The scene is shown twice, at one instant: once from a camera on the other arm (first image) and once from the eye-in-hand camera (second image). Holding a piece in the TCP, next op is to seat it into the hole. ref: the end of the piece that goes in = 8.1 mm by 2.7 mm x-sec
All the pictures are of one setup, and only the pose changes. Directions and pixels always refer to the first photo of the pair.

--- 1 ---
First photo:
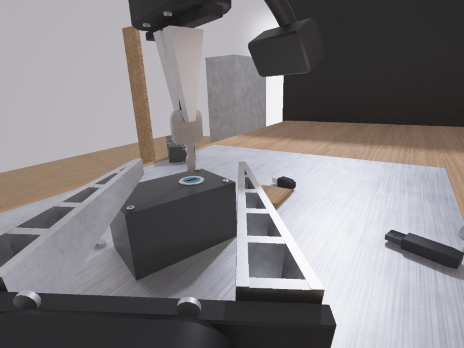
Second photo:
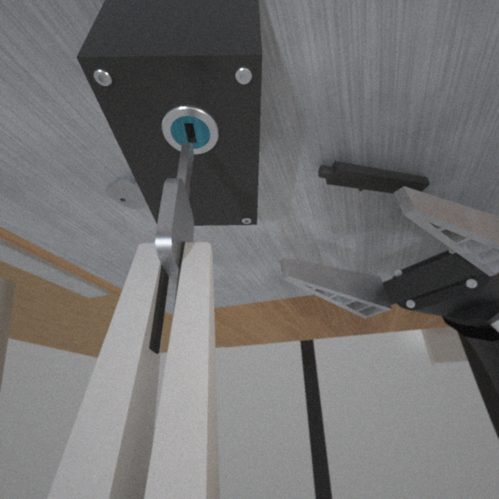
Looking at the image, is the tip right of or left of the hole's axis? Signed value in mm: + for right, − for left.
0.0
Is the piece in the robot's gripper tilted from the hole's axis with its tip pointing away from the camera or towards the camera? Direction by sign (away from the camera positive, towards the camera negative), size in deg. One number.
0
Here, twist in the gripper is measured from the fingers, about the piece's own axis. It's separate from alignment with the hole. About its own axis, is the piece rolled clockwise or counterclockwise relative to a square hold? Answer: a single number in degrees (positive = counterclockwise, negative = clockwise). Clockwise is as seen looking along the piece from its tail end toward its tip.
0
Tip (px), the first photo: (190, 171)
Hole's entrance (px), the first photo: (191, 179)

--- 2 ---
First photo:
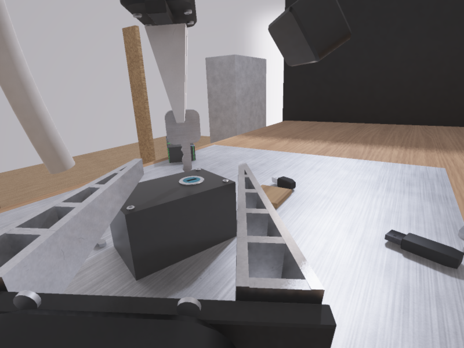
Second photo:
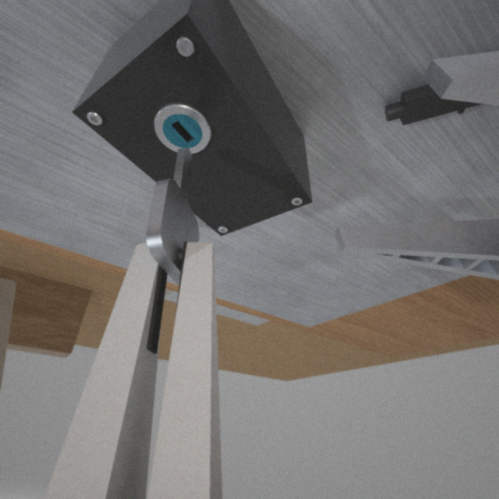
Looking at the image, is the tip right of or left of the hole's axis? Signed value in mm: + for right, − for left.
-3.1
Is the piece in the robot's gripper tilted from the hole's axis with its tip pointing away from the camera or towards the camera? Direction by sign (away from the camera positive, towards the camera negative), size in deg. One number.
3
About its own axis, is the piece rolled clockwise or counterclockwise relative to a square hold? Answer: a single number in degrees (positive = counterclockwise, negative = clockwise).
11
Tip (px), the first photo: (187, 172)
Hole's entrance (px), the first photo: (191, 179)

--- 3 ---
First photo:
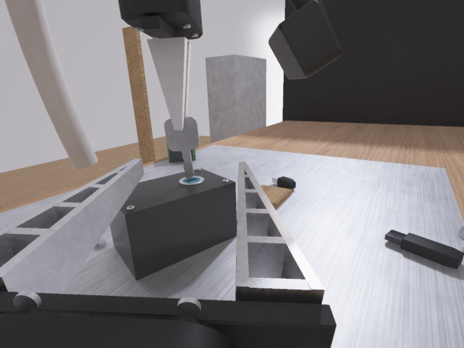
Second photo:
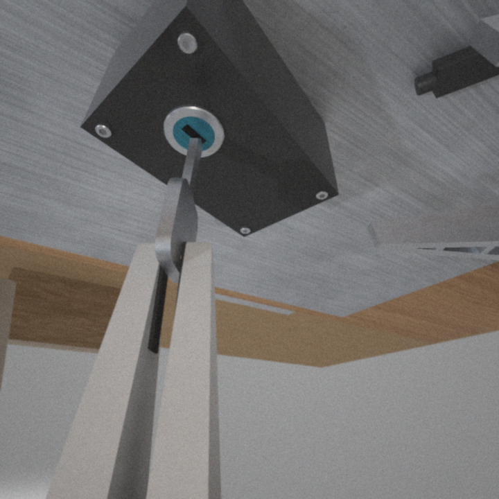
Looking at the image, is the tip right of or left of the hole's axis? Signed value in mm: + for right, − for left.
-1.7
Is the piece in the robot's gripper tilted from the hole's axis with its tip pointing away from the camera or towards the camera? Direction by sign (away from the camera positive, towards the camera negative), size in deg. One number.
-4
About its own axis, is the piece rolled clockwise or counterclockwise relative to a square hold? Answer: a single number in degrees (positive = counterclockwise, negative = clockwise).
0
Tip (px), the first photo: (189, 178)
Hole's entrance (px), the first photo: (191, 179)

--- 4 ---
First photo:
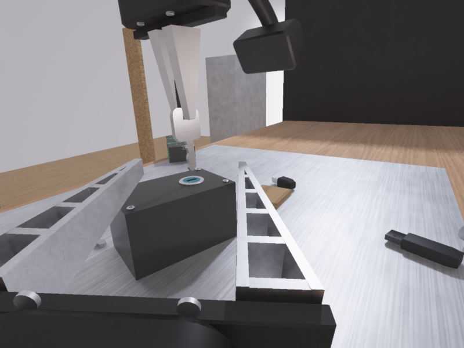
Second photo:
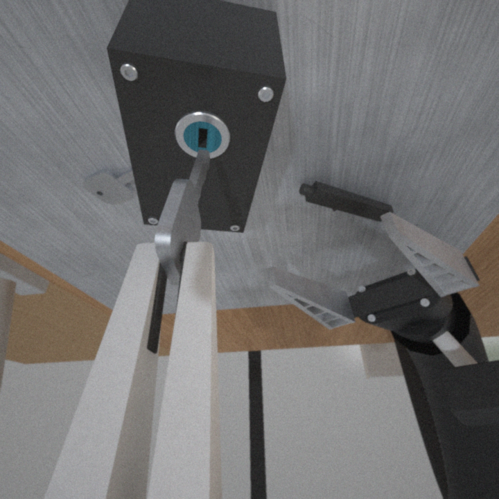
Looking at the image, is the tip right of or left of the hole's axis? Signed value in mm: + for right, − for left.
0.7
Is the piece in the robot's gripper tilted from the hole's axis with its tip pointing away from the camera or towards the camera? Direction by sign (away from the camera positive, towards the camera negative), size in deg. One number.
-8
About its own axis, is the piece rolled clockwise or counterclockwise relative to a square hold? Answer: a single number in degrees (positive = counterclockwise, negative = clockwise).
0
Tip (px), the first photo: (191, 170)
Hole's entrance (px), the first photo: (191, 179)

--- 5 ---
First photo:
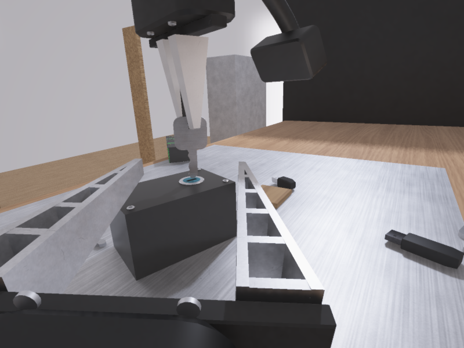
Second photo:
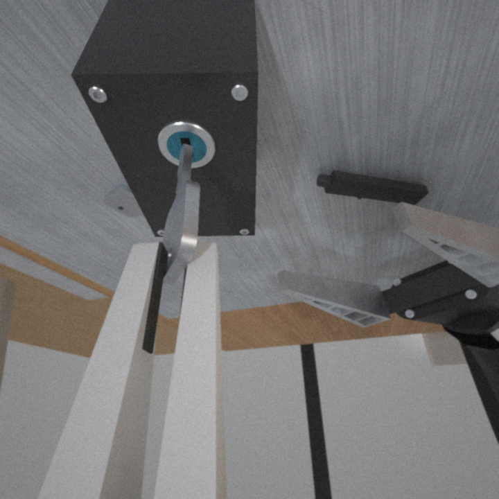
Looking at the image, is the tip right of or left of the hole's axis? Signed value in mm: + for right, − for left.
1.2
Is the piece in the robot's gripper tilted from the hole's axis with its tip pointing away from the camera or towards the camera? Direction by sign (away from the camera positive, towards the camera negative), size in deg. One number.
1
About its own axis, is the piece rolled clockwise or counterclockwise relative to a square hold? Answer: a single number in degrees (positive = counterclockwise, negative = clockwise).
-28
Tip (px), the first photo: (192, 177)
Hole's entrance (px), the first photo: (191, 179)
